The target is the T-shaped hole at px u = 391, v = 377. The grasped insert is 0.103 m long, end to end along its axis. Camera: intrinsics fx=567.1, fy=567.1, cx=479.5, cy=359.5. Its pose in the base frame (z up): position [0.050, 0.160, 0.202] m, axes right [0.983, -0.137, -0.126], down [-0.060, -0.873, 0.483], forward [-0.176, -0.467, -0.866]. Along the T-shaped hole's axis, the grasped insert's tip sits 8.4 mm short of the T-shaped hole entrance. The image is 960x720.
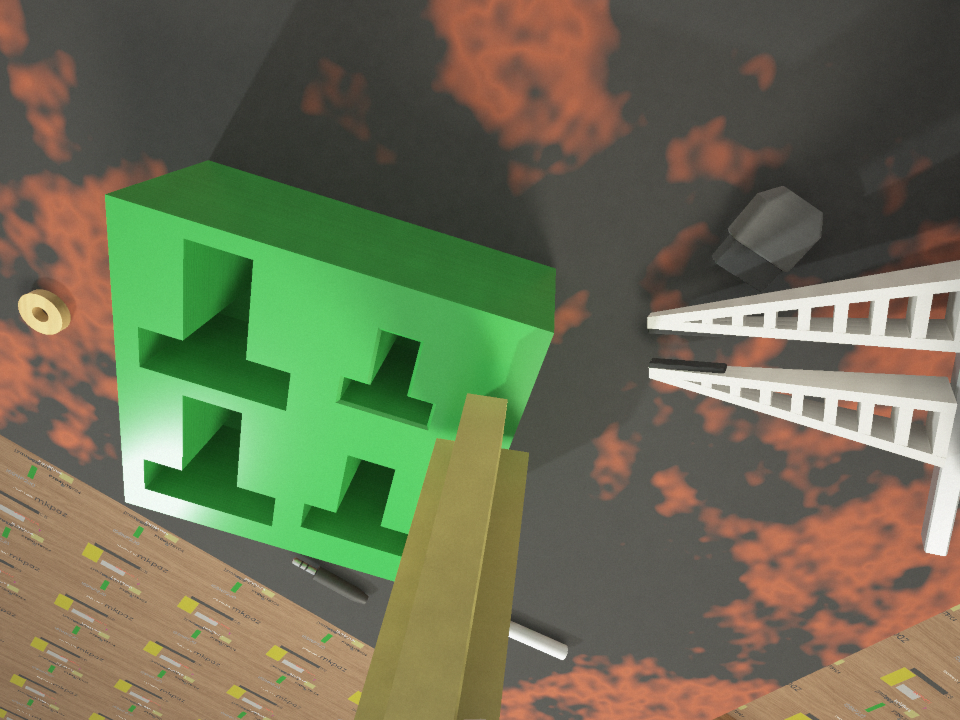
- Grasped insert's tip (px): (483,431)
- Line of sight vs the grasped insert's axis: 46 degrees
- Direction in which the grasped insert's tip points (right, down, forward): [0.15, -0.61, 0.78]
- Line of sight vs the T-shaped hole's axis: 35 degrees
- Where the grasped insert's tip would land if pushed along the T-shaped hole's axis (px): (487,416)
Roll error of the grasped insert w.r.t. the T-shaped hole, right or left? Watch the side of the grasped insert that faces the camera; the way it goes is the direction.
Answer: Left
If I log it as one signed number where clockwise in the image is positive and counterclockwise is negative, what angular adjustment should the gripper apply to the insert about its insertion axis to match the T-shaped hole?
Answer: 11°
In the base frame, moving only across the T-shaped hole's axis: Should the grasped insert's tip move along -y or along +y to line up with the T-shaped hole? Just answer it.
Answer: +y
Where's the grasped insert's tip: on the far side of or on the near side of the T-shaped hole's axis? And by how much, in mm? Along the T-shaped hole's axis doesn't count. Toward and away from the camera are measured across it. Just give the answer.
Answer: 2.1 mm to the far side
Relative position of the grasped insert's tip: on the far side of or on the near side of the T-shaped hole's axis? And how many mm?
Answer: 2.1 mm to the far side
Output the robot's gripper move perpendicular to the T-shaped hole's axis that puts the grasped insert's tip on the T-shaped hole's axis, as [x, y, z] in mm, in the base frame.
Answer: [-28.4, 16.1, 0.0]
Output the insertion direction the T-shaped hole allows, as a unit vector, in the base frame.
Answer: [0.00, 0.00, -1.00]
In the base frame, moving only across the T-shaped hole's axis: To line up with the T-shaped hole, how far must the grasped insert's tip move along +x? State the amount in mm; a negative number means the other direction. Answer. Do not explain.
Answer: -28.4
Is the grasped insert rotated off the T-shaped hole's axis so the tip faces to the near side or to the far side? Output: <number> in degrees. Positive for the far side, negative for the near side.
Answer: -9
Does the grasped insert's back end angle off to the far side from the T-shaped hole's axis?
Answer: Yes
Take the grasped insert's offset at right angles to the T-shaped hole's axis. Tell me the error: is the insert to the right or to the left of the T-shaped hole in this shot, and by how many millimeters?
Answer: To the right, 32.6 millimeters
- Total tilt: 9 degrees
